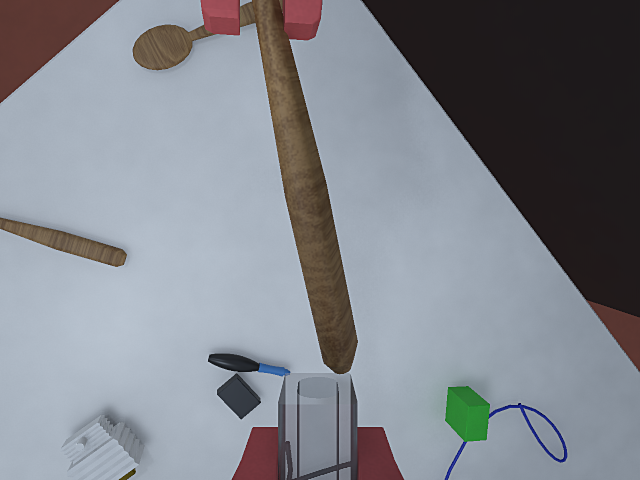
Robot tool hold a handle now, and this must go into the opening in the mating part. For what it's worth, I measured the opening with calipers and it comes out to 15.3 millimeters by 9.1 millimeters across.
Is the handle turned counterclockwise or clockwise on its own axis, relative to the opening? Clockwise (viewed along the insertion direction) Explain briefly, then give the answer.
Across its leading end, its midline runs from (335, 364) to (352, 364)
Matched to the opening, that would run from (334, 365) to (352, 362)
So it's rolled about 18° clockwise
Answer: clockwise
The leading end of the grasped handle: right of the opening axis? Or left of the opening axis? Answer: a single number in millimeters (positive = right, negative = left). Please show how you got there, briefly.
Leading end at (343, 364), opening at (317, 386)
Gap along the axis ≈ 2.1 mm
Pushed straight in, it lands at (343, 372)
Its miss has a component of 25.8 px right
Scale that way ≈ 4.2 px/mm
Offset = 25.8 / 4.2 = 6.1 mm
Answer: 6.1
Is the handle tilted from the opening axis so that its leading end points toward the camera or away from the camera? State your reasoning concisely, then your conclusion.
If it were straight, the handle would be seen about 75° from end-on
It's seen about 56° from end-on
Its back end leans 75 - 56 = 19° toward the camera, so its leading end points away from the camera
Answer: away
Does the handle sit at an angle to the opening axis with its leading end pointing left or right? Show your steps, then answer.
Leading end at (343, 364)
50 mm back along its center line: (301, 168)
If it were straight, that would be at (343, 164)
The difference has a component of 40.6 px left
At about 4.29 px/mm, that's 40.6 / 4.29 = 9.5 mm
Its back end leans asin(9.5 / 50) = 11° that way, so its leading end points right
Answer: right
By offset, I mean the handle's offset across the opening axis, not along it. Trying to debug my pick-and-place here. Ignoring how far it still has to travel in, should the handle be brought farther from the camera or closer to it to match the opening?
Closer
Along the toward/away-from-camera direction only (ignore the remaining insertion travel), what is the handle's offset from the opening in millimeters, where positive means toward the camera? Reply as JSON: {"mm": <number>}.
{"mm": -11.6}
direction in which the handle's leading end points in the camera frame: [0.20, 0.93, 0.32]
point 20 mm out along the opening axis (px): (317, 298)
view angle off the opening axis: 73 degrees
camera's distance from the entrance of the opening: 10.8 cm
